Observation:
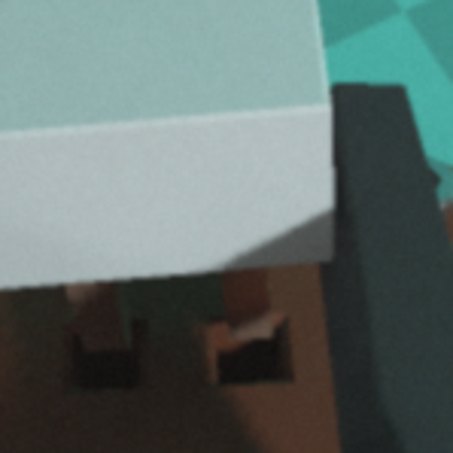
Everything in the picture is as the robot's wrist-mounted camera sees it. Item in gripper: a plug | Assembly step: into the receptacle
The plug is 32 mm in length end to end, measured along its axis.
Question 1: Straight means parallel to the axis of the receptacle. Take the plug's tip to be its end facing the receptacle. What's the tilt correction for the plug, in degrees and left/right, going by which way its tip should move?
5° left
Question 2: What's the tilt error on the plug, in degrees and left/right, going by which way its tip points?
5° right
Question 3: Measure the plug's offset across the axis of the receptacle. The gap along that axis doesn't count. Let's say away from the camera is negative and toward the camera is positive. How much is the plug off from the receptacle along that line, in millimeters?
-2 mm
